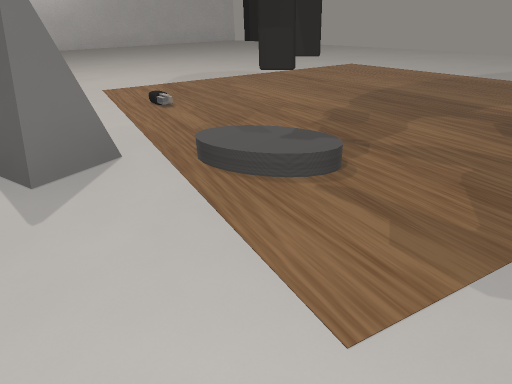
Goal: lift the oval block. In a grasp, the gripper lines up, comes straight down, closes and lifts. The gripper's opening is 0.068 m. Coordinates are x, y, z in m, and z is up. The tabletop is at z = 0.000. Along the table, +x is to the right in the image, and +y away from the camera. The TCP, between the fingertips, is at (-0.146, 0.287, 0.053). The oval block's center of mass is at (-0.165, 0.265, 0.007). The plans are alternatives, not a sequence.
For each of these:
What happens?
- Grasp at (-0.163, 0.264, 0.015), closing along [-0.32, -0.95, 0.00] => The fingers miss it, and close on air.
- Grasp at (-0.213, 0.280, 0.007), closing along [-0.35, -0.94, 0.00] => It slips out as the fingers close.
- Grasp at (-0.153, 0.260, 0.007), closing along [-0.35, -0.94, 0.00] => It's held firmly, and lifts cleanly.
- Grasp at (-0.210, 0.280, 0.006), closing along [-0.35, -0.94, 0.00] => A finger catches its edge, and pushes it aside.
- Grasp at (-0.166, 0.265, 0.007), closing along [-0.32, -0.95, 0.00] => It's held firmly, and lifts cleanly.
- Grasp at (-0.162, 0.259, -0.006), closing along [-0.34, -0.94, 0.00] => A finger hits the table on the way in.
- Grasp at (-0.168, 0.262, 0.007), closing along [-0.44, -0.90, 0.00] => It's held firmly, and lifts cleanly.
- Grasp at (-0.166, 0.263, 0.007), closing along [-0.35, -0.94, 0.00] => It's held firmly, and lifts cleanly.
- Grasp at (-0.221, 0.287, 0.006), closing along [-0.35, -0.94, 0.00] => The fingers miss it, and close on air.
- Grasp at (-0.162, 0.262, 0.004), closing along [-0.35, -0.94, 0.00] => It's held firmly, and lifts cleanly.
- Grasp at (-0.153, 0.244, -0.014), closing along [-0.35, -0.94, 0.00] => A finger hits the oval block on the way in.
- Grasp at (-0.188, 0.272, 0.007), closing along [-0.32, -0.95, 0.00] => It's held firmly, and lifts cleanly.
